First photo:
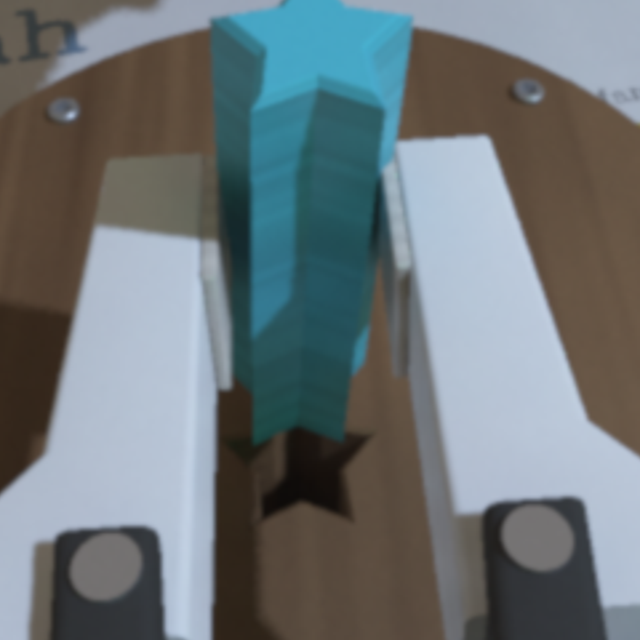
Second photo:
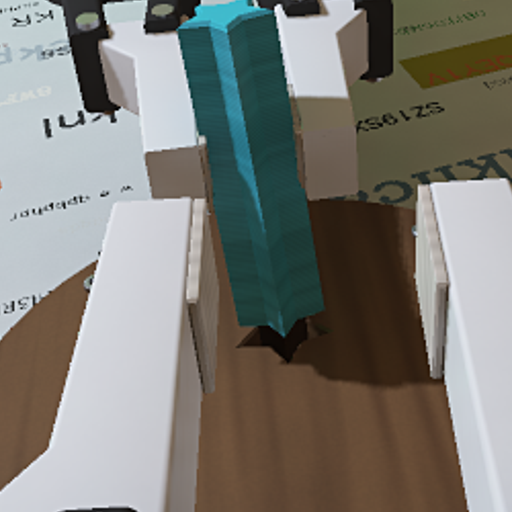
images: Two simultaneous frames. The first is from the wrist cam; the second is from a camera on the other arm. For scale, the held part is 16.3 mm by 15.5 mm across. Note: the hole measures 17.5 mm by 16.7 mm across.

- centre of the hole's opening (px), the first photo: [298, 458]
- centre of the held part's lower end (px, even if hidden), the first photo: [295, 388]
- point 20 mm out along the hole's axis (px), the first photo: [295, 362]
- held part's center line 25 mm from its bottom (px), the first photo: [301, 277]
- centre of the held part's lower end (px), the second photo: [281, 313]
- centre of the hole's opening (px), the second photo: [283, 328]
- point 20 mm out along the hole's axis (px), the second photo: [271, 249]
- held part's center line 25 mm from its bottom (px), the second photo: [260, 200]
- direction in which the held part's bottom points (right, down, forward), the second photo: [0.14, 0.90, 0.41]
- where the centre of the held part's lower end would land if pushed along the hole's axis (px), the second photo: [285, 343]
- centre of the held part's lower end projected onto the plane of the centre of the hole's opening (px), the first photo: [296, 424]

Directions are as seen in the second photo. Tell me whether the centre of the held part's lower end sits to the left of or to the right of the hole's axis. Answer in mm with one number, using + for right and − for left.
0.1

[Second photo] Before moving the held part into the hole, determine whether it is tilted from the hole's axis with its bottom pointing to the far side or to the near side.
near side

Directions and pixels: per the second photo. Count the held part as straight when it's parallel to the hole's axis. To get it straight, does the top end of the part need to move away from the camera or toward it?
Toward

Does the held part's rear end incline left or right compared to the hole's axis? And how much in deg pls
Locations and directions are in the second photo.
2 deg left

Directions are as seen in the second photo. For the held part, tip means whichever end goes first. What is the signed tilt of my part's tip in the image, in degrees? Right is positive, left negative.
2°

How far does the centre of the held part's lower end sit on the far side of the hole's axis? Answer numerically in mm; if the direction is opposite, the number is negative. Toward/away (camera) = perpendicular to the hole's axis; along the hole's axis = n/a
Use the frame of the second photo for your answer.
-4.4
